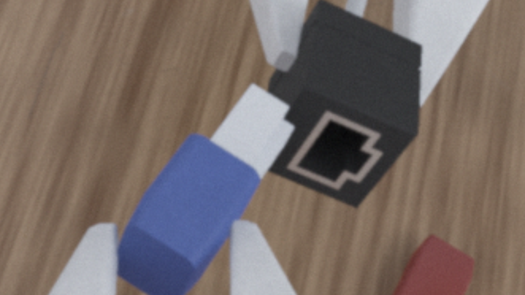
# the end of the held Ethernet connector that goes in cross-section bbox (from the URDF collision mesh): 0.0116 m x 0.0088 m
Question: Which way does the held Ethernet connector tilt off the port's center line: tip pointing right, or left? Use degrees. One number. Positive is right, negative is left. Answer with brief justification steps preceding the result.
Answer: Tip at (260, 116)
30 mm back along its center line: (164, 249)
If it were straight, that would be at (231, 262)
The difference has a component of 69.3 px left
At about 7.2 px/mm, that's 69.3 / 7.2 = 9.6 mm
Its rear end leans asin(9.6 / 30) = 19° that way, so its tip points right
Final answer: 19

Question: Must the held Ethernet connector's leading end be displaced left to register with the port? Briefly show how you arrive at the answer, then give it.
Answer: Tip at (260, 116), port at (332, 151)
Gap along the axis ≈ 1.8 mm
Pushed straight in, it lands at (261, 108)
Its miss has a component of 76.9 px left
Scale that way ≈ 6.26 px/mm
Offset = 76.9 / 6.26 = 12.3 mm
Final answer: no

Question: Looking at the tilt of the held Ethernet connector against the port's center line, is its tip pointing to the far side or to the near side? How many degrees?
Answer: 3° to the near side

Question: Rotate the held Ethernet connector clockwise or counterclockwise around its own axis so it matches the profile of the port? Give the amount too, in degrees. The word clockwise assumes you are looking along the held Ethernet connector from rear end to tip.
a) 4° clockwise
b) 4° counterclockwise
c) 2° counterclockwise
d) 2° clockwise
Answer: a

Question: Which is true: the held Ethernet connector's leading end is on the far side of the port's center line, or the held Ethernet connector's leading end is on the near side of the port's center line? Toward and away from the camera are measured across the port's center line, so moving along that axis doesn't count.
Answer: near side

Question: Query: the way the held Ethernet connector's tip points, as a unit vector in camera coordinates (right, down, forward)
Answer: [0.46, -0.67, 0.58]

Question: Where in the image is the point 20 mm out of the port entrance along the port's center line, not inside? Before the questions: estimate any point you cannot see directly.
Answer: (321, 244)

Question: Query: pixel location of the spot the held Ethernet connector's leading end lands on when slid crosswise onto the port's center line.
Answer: (331, 159)

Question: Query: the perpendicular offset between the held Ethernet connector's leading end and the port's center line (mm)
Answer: 14.1
